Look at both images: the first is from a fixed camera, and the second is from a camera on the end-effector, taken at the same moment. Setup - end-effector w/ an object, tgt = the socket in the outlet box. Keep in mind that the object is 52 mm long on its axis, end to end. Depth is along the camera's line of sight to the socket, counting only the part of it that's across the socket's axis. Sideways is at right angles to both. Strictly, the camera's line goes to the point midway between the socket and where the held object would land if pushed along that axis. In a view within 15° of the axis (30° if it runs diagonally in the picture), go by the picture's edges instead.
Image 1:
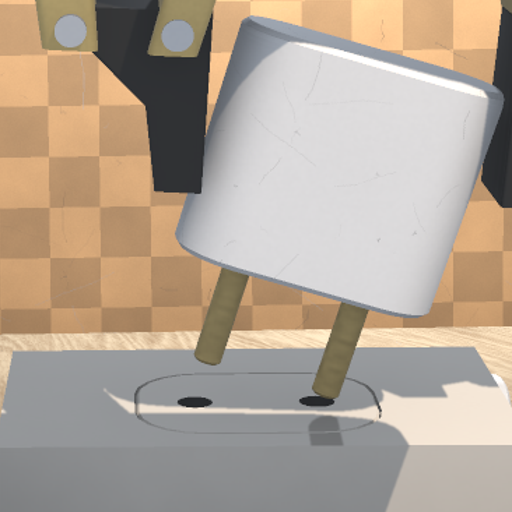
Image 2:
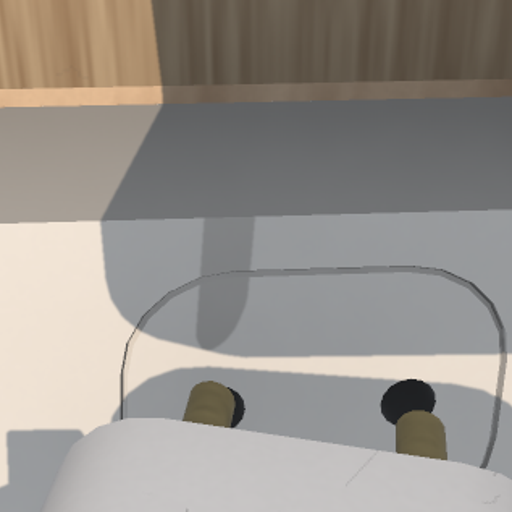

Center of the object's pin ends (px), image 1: (265, 377)
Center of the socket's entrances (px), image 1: (255, 401)
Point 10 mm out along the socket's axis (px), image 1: (256, 340)
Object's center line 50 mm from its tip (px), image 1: (369, 68)
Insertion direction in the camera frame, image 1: [0.03, 0.96, 0.28]
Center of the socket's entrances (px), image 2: (313, 406)
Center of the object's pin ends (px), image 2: (314, 412)
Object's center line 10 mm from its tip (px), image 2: (307, 483)
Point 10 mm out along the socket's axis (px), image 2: (340, 474)
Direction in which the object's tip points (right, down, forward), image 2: [0.23, -0.32, 0.92]
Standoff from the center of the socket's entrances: 4.8 mm
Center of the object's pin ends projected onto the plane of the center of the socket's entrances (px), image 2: (302, 381)
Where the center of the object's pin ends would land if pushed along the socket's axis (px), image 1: (265, 407)
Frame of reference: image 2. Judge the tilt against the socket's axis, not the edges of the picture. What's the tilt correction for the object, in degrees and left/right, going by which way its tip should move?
16° left
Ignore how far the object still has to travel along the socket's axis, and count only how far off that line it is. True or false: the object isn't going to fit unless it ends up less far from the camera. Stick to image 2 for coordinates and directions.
False
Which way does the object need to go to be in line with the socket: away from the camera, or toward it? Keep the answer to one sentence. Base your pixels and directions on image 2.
It needs to go away from the camera.
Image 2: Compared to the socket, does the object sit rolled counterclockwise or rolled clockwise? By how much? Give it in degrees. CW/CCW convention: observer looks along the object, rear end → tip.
0°
